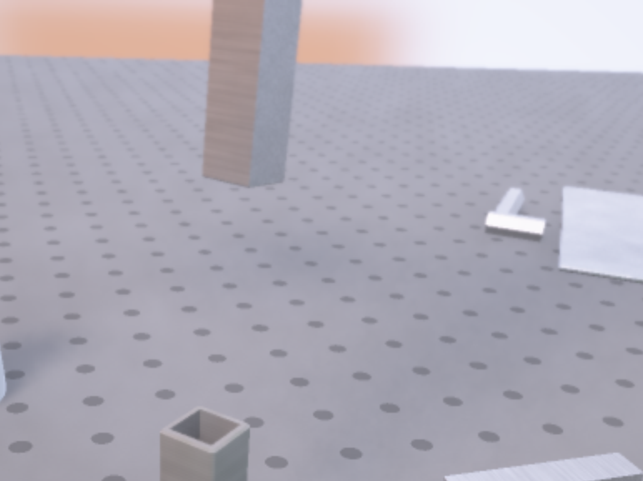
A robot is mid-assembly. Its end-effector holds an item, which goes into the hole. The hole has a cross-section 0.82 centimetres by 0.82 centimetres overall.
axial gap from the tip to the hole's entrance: 40.1 mm

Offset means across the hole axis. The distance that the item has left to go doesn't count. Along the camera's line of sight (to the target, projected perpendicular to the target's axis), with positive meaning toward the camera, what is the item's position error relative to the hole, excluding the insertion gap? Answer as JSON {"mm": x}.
{"mm": 1.7}

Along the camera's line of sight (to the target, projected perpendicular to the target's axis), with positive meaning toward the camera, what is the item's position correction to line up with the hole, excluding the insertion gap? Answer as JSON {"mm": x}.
{"mm": -1.7}
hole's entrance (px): (205, 426)
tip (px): (243, 179)

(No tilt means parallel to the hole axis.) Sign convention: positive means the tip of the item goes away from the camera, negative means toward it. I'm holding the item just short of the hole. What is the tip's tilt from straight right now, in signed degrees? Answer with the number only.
-3
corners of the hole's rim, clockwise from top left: (169, 428), (200, 409), (240, 424), (211, 445)
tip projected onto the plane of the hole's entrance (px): (232, 433)
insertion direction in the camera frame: [-0.06, 0.88, 0.48]

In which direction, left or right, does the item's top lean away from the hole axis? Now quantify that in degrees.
right, 2 deg
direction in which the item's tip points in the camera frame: [-0.09, 0.90, 0.43]
